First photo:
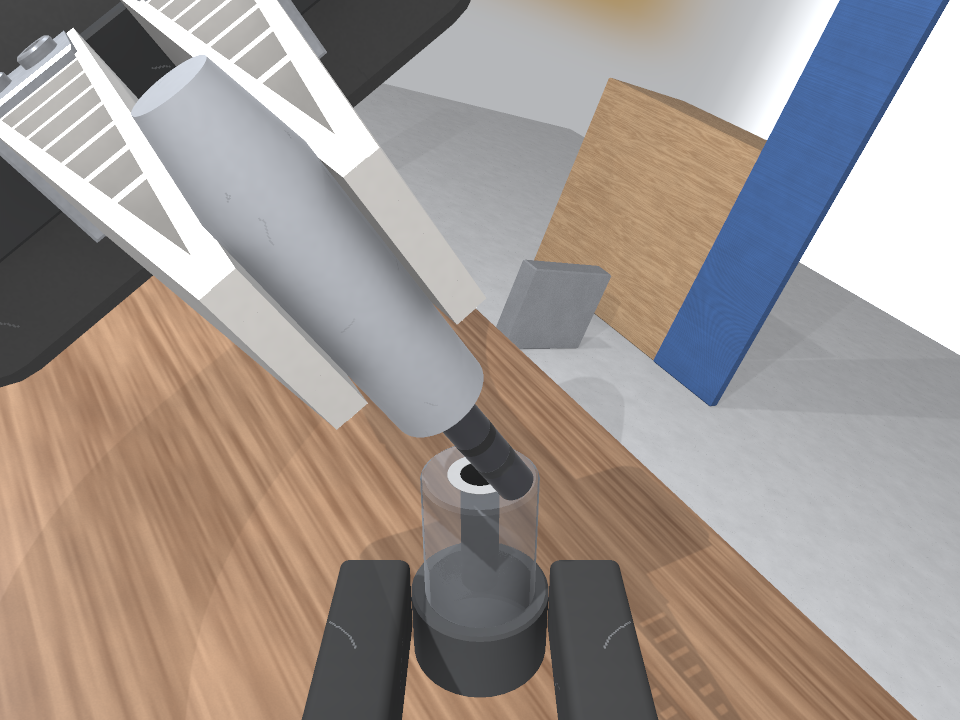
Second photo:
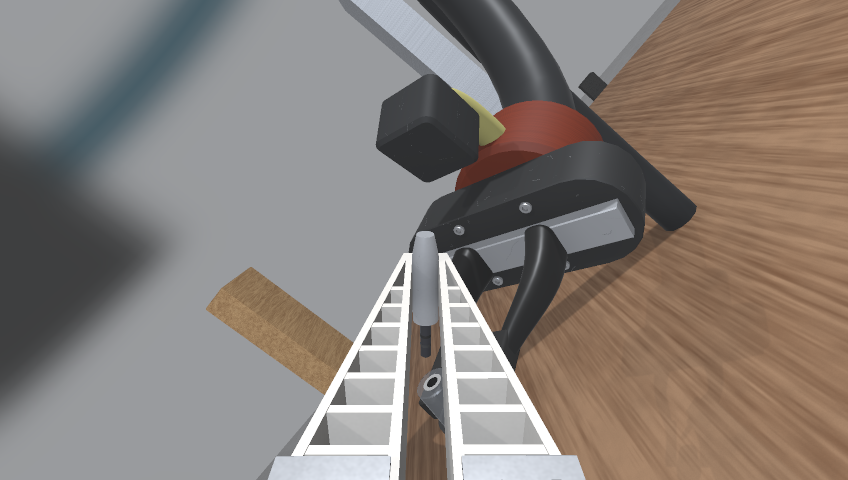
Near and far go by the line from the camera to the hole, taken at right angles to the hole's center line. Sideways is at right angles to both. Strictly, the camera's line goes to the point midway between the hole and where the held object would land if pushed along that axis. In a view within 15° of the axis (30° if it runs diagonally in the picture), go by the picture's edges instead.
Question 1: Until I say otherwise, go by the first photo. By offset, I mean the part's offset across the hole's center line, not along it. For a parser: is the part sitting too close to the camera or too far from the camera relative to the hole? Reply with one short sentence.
It is too close to the camera.

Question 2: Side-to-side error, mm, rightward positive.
3.6 mm

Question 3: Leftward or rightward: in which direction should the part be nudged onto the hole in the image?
Leftward

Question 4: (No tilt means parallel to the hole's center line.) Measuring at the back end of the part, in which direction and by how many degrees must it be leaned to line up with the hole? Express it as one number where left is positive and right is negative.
-28°

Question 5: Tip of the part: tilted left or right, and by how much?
Right by 28°

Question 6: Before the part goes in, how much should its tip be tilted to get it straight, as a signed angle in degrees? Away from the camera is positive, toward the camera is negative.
-18°
